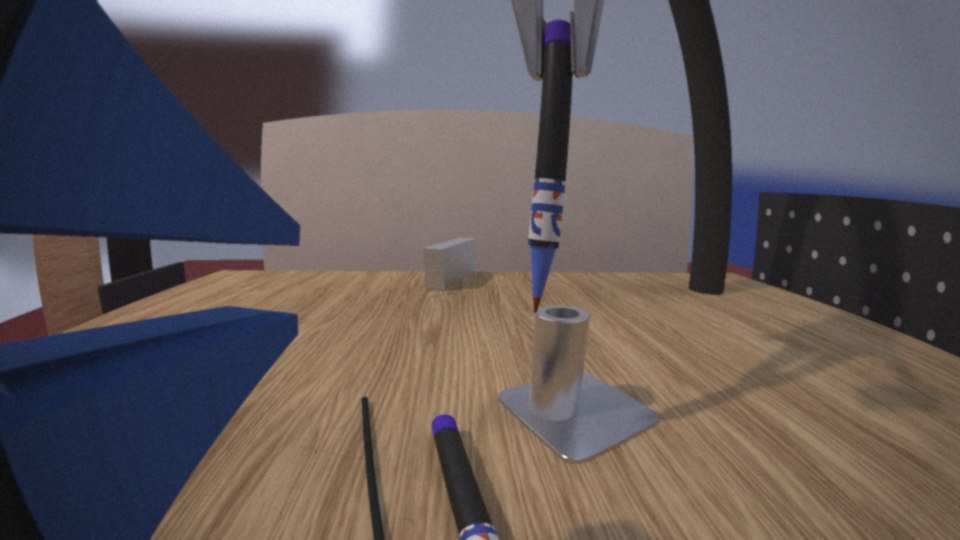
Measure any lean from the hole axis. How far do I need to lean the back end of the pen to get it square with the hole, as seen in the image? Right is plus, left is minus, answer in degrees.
-3.8°

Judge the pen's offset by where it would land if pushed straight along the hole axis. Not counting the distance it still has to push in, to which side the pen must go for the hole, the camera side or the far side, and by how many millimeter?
To the far side, 30 mm.

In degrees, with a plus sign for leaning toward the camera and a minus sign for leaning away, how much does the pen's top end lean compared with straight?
-3.6°

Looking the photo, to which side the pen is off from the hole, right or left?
Left

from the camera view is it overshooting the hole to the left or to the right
to the left

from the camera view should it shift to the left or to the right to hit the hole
to the right
